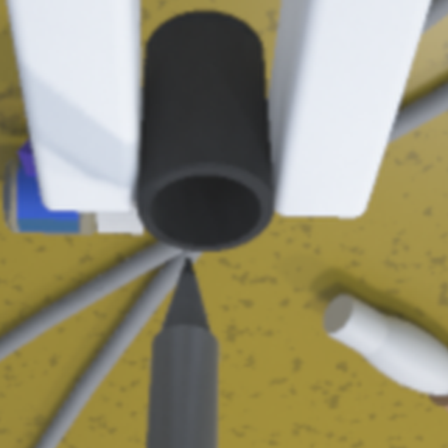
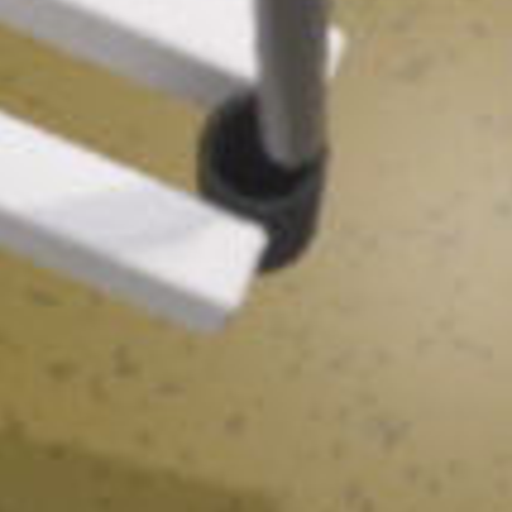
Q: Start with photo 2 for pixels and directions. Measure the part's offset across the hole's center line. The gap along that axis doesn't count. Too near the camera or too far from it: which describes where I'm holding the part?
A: Too near the camera.
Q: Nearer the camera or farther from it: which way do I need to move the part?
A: Farther from it.
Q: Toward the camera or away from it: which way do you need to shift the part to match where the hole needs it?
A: Away
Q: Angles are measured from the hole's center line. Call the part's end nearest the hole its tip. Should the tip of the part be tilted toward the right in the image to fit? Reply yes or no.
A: no
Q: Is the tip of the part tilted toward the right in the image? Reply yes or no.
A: yes
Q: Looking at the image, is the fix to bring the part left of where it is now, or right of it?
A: The fix is to bring it left.
